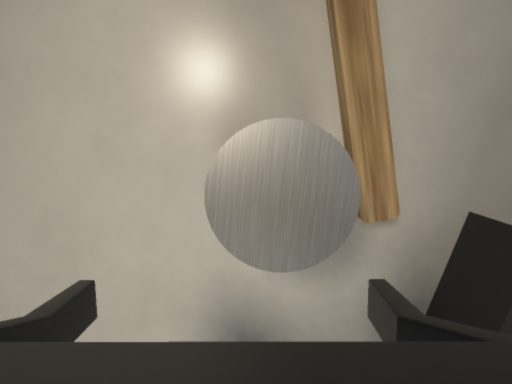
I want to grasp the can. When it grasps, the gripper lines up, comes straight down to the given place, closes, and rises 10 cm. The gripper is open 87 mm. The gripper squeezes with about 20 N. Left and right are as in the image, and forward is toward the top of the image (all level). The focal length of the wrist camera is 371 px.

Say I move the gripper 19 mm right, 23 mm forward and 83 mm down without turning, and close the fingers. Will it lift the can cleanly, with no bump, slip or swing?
Yes.
